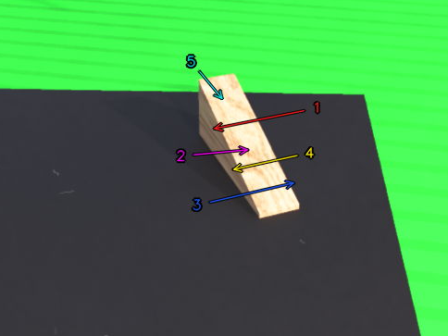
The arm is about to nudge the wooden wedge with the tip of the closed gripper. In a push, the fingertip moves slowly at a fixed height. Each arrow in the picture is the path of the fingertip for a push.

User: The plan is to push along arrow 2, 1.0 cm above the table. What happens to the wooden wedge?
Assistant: It slides, and turns counterclockwise by about 20° (seen from above).
